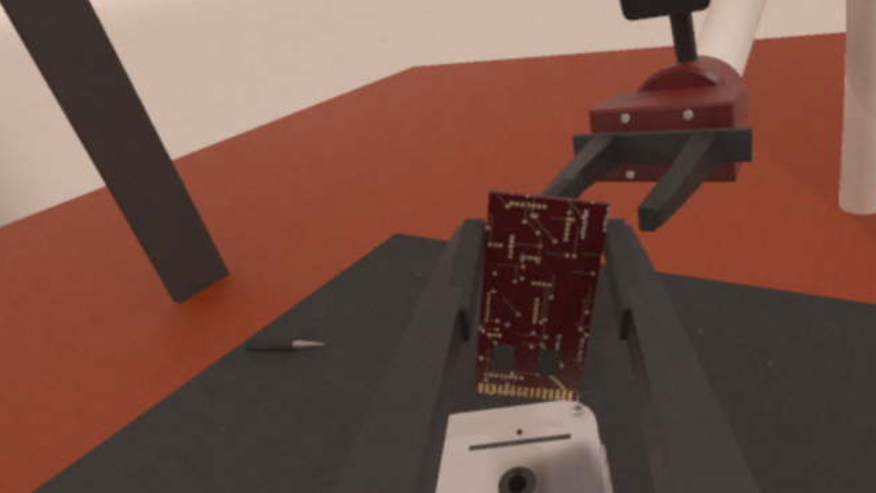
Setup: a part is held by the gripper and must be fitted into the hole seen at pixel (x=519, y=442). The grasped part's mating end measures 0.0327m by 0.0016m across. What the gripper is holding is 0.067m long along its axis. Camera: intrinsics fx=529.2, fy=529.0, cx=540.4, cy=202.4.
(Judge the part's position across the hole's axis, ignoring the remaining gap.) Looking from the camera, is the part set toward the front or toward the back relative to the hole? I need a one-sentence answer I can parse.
It is set toward the back.

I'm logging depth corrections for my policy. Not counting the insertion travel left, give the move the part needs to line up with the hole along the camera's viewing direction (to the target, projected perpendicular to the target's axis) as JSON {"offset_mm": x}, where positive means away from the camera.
{"offset_mm": -3.6}

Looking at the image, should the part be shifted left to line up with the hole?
Yes

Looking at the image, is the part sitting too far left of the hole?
No

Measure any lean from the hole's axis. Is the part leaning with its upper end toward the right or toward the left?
Its upper end is leaning toward the right.

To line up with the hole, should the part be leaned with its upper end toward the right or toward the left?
Its upper end should be leaned toward the left.
